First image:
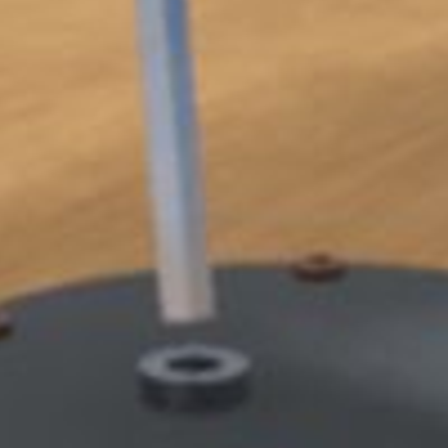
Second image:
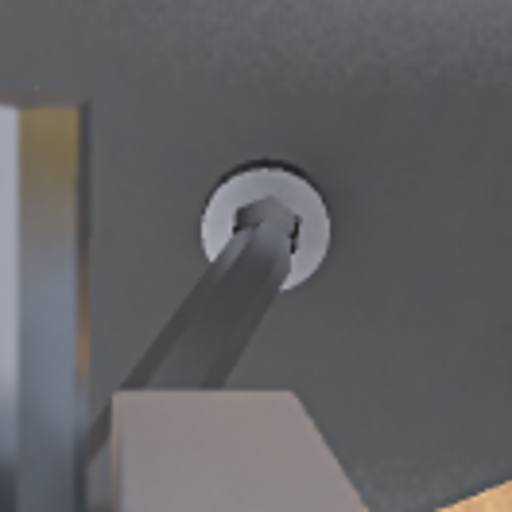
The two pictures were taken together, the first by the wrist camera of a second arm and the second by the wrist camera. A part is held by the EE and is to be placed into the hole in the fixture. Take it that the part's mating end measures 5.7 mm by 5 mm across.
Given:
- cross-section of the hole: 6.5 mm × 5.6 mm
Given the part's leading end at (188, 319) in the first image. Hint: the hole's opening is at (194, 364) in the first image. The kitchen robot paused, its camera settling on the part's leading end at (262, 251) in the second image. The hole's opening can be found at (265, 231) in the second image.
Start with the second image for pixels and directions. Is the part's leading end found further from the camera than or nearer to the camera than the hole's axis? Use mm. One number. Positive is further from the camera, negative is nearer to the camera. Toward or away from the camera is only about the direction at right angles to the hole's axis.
+0.5
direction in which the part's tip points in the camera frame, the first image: [0.09, 0.99, 0.13]
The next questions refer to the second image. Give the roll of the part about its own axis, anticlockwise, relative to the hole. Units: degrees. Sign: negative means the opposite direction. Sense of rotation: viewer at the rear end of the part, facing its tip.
+6
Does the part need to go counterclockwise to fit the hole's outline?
No
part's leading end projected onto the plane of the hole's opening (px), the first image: (188, 364)
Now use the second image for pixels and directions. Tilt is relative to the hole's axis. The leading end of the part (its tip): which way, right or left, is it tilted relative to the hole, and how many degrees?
Right, 9°
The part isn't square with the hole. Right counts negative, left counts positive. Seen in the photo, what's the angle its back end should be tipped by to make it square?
-9°
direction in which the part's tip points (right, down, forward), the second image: [0.26, -0.31, 0.92]
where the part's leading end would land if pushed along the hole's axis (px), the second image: (263, 237)
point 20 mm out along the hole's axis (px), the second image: (264, 300)
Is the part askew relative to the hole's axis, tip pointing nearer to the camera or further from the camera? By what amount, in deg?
further, 2 deg
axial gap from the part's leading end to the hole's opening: 4.7 mm
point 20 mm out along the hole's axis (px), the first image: (191, 168)
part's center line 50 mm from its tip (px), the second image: (132, 447)
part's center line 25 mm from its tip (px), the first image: (166, 67)
